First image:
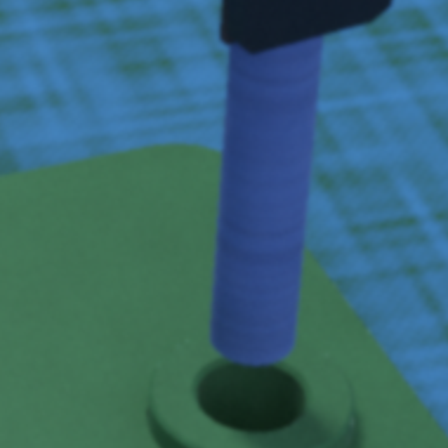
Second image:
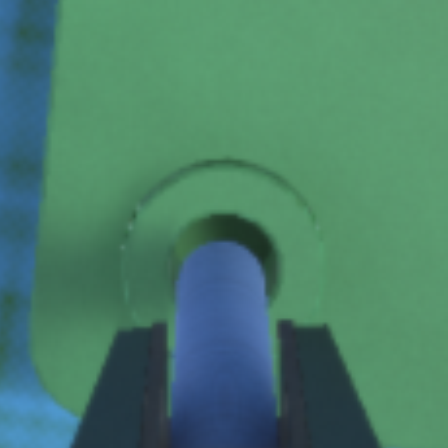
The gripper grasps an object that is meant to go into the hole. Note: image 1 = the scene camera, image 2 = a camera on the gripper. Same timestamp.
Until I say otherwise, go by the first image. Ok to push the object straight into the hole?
Yes. It's lined up and straight, so slide it straight in.
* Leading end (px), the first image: [252, 337]
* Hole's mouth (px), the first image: [251, 392]
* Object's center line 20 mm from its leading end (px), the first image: [265, 169]
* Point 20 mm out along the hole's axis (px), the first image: [265, 230]
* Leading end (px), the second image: [221, 284]
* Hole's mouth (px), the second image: [223, 269]
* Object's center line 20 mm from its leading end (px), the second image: [222, 353]
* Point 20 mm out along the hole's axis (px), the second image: [224, 334]
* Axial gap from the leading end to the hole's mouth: 7 mm
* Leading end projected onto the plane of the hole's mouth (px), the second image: [220, 262]
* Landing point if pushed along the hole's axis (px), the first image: [246, 396]
